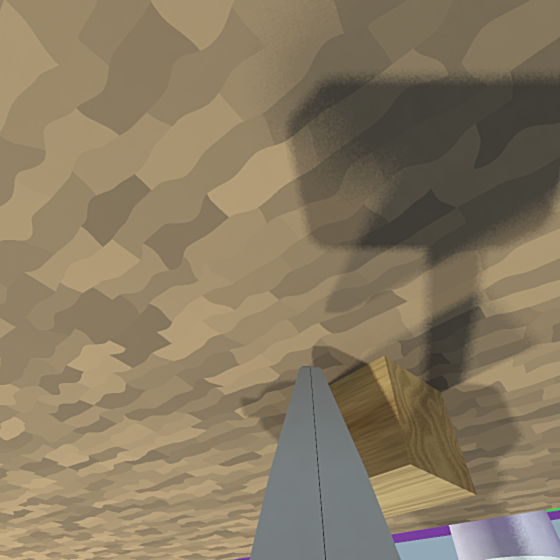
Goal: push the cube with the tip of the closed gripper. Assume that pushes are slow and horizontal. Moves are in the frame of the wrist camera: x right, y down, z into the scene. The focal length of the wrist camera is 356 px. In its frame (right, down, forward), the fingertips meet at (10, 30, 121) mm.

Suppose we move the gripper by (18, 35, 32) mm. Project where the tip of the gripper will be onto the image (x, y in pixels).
(346, 433)

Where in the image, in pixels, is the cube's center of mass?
(384, 439)

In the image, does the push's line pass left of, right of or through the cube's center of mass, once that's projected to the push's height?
Left of it

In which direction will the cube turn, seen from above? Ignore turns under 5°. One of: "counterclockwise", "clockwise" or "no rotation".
counterclockwise

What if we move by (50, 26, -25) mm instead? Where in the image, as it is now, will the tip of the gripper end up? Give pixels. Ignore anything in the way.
(504, 489)

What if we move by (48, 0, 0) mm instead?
(449, 369)

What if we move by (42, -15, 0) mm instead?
(433, 325)
